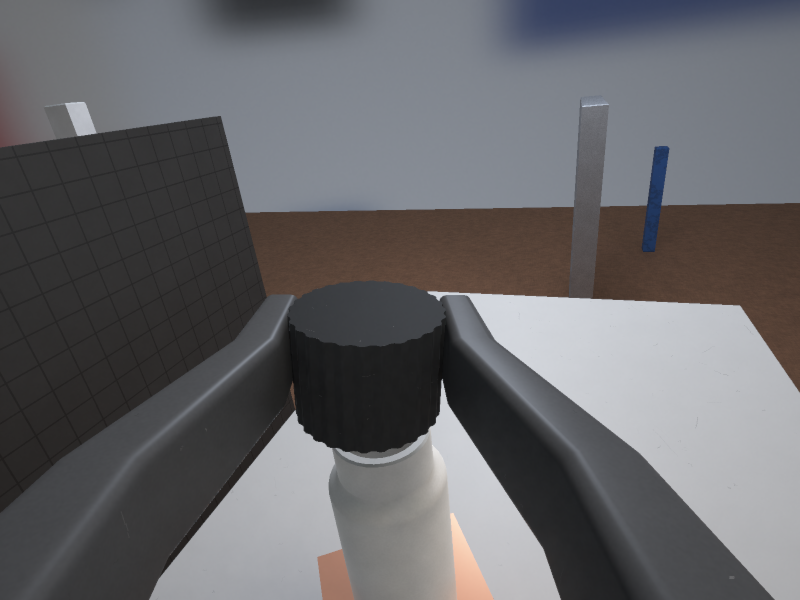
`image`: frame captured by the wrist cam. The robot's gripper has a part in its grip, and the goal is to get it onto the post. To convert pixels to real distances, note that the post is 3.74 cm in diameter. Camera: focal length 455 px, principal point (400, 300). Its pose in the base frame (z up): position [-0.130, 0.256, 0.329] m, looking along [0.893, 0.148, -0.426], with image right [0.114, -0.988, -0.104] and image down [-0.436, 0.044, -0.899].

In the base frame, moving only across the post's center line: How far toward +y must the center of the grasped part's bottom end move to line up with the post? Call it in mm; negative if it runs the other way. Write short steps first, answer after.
Move to the right ≈ 2.4 mm, along [0.27, -0.96, 0.00]
Move away from the viewer ≈ 20.2 mm, along [0.96, 0.27, 0.00]
y: 2.4 × -0.96 + 20.2 × 0.27 = 3.2 mm
=> 3.2
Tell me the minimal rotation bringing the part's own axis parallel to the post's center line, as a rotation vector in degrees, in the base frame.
[-7, -3, 0]
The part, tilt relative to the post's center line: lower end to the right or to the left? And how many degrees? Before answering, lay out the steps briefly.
Lower end at (368, 403)
30 mm back along its center line: (367, 314)
If it were straight, that would be at (354, 316)
The difference has a component of 13.5 px to the right
At about 3.6 px/mm, that's 13.5 / 3.6 = 3.8 mm
Its top leans asin(3.8 / 30) = 7° that way, so its lower end points to the left
=> left, 7°
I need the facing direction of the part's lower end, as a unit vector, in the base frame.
[-0.05, 0.12, -0.99]
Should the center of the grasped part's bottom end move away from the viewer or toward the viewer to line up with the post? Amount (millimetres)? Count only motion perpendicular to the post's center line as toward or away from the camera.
away, 20.2 mm
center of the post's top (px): (380, 427)
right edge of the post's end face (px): (427, 418)
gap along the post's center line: 27.3 mm
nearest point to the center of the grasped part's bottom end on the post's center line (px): (370, 366)
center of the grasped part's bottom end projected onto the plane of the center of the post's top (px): (379, 469)
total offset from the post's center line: 20.4 mm
